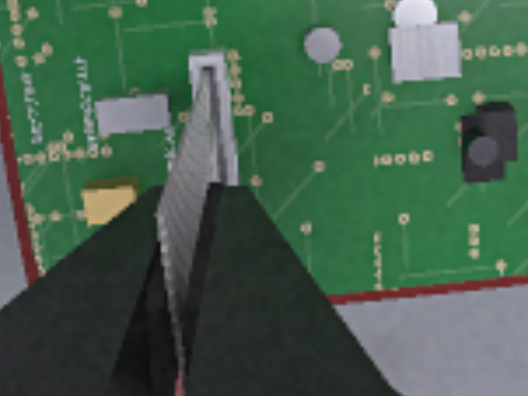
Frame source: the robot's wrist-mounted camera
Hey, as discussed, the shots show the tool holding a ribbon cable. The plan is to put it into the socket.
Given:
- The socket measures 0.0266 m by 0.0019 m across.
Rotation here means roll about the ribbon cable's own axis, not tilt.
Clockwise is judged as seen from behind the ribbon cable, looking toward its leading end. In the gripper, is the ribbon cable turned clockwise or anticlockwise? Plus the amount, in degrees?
Anticlockwise, 6 degrees
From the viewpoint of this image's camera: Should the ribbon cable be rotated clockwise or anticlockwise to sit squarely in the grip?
Clockwise
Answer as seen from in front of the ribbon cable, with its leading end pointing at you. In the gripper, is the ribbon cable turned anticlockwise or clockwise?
Clockwise
